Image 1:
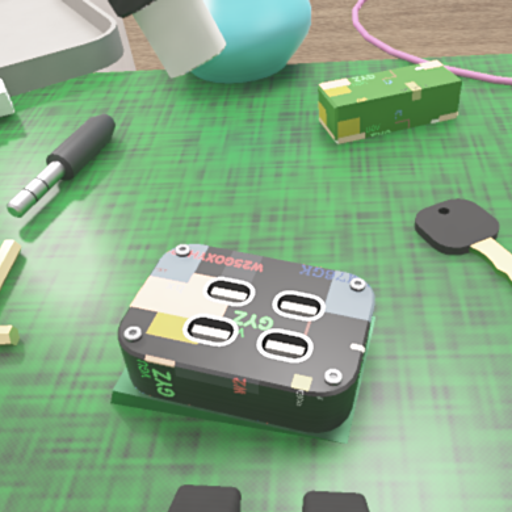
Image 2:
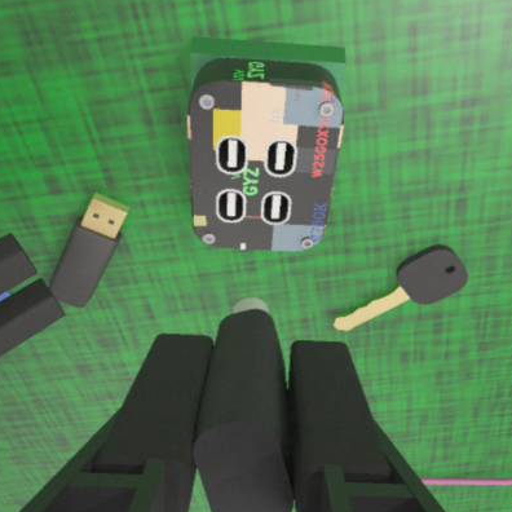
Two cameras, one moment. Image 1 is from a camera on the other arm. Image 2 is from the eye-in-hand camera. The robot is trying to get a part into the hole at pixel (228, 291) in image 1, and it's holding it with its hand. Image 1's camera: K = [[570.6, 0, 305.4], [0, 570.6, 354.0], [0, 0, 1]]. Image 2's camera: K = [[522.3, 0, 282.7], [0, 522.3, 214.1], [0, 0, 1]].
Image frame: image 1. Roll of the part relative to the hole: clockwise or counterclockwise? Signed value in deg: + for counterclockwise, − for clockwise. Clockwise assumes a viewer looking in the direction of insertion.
17.7
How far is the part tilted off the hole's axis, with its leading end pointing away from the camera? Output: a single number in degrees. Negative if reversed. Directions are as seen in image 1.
-10.4
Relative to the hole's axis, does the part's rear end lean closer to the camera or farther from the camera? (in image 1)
farther
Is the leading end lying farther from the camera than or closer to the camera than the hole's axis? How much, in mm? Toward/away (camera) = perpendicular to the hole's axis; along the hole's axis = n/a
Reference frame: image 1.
closer, 5.9 mm
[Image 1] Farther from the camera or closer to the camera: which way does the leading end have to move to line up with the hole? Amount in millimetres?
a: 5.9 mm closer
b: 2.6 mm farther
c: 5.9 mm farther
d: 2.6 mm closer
c
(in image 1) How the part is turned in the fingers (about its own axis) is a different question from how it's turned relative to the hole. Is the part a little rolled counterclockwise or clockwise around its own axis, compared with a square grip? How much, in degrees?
counterclockwise, 17.7°
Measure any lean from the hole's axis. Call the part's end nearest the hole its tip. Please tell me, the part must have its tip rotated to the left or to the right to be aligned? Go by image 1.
To the left.
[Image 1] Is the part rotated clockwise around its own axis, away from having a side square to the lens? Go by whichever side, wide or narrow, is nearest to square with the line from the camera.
yes
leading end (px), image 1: (198, 61)
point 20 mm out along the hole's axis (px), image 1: (223, 228)
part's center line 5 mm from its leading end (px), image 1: (181, 32)
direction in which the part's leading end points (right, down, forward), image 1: [0.43, 0.65, 0.63]
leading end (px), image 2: (253, 323)
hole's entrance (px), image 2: (280, 158)
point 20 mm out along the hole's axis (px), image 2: (281, 201)
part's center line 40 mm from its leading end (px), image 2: (246, 450)
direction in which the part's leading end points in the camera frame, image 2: [-0.03, -0.19, 0.98]
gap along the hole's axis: 59.8 mm
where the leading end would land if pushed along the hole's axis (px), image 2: (258, 157)
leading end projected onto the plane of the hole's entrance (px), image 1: (222, 308)
